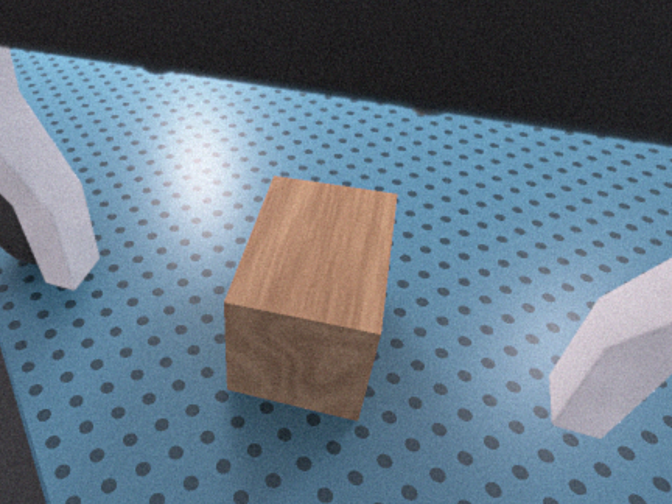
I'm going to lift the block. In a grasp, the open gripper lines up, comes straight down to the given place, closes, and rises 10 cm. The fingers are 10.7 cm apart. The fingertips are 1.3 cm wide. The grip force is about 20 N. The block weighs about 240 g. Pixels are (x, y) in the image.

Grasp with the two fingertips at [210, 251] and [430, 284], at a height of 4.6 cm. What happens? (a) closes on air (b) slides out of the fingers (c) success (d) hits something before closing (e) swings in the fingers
c
